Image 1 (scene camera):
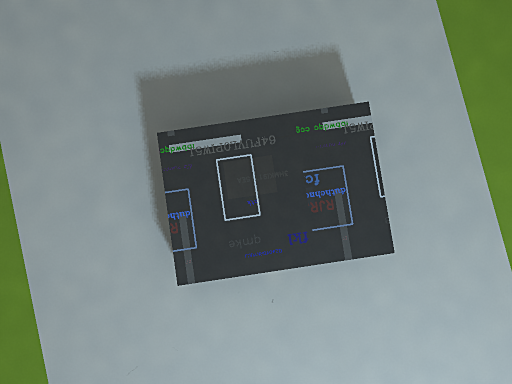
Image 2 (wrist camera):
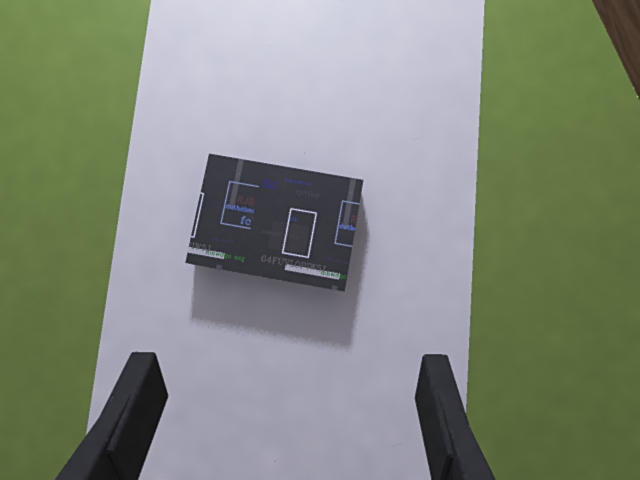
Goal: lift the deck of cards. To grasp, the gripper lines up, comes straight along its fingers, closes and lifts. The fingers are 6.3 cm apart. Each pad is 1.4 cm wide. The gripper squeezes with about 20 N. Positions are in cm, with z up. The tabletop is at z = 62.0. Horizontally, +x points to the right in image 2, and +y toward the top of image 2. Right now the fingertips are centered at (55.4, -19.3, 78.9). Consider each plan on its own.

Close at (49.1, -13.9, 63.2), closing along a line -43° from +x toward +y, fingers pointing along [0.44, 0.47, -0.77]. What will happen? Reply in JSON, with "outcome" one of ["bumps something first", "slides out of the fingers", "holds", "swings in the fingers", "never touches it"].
{"outcome": "bumps something first"}

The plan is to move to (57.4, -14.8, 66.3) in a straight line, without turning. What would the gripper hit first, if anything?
Nothing
